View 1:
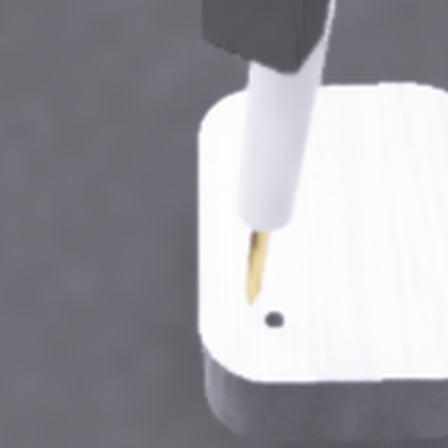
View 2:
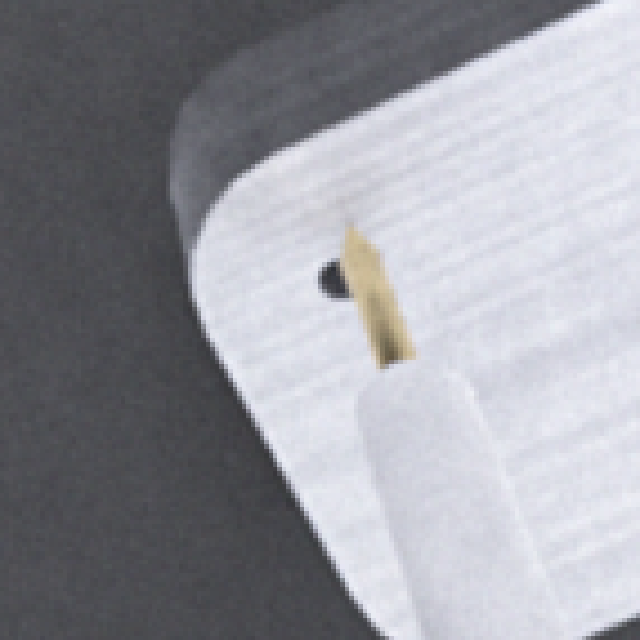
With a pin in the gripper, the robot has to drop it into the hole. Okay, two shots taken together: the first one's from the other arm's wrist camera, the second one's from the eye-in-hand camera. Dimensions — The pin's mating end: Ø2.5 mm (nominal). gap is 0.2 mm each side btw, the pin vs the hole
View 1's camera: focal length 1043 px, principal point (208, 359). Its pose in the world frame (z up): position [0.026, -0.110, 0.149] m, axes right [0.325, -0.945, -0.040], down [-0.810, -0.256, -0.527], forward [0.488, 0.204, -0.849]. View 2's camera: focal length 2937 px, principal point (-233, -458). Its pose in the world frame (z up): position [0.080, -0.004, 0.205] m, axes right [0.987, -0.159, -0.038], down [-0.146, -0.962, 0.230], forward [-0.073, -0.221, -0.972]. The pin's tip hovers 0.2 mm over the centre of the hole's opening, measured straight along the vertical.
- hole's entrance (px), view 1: (274, 320)
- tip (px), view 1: (249, 306)
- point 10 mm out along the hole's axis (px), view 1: (276, 270)
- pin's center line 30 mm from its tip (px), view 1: (276, 132)
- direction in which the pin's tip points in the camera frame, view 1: [-0.05, 0.52, 0.85]
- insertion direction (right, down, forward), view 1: [0.04, 0.53, 0.85]
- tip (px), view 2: (349, 226)
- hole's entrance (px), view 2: (341, 279)
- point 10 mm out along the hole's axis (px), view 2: (368, 363)
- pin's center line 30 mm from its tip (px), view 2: (463, 548)
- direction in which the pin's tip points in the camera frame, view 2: [0.00, -0.31, 0.95]
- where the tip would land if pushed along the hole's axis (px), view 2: (348, 225)
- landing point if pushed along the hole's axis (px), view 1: (249, 307)

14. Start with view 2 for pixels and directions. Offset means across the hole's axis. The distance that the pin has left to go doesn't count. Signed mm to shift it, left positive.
1.4 mm

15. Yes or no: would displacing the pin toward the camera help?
No

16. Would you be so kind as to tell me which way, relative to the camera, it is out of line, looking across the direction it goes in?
Toward the camera

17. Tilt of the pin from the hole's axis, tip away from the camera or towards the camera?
towards

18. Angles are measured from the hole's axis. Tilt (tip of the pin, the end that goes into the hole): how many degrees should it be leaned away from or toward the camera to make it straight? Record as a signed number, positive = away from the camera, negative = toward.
5°

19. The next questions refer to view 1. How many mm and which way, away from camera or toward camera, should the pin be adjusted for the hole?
1.8 mm toward the camera.
